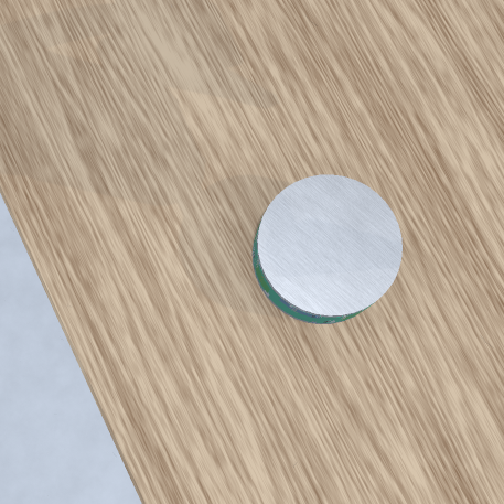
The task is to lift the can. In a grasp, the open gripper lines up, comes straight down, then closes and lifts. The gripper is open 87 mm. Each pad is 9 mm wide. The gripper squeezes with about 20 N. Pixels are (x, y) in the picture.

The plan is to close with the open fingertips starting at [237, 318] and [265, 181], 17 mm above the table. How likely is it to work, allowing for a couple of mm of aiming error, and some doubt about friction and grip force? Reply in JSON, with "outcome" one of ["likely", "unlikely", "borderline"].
{"outcome": "unlikely"}
